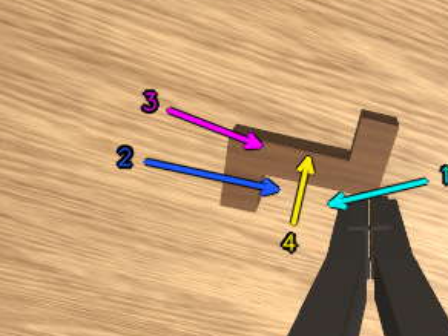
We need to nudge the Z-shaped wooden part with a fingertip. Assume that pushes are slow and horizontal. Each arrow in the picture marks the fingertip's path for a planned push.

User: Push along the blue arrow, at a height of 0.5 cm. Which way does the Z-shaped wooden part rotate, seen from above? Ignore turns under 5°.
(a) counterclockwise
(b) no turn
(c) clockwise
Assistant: a
